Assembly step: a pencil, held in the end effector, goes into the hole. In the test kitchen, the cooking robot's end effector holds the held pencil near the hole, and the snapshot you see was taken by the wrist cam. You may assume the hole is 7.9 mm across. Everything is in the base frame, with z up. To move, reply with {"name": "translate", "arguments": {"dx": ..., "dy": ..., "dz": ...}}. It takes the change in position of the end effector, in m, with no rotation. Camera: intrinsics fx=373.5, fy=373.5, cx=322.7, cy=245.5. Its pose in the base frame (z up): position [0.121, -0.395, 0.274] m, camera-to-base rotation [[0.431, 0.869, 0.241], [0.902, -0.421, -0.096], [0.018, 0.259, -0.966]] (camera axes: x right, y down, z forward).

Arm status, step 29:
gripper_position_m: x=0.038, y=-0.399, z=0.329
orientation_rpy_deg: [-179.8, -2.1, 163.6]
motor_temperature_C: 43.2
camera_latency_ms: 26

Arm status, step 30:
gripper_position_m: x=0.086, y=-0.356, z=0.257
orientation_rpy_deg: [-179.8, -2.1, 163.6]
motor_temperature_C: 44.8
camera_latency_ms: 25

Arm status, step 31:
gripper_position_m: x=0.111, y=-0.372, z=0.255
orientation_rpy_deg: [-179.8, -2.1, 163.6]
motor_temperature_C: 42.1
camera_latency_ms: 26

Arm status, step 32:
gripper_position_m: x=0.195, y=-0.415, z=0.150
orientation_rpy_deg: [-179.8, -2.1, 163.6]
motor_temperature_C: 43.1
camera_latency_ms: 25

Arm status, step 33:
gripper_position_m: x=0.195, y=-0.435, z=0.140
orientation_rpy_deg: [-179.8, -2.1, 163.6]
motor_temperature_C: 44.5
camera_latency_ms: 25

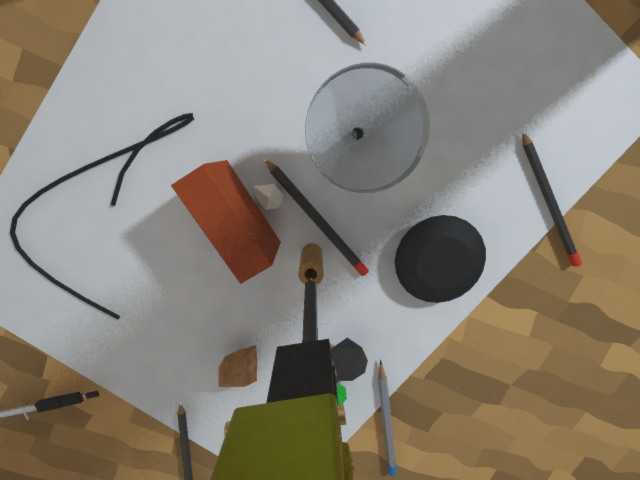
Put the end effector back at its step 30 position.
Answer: {"name": "translate", "arguments": {"dx": -0.109, "dy": 0.079, "dz": 0.117}}
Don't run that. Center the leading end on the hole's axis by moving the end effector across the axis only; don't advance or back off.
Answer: {"name": "translate", "arguments": {"dx": -0.001, "dy": 0.001, "dz": 0.000}}
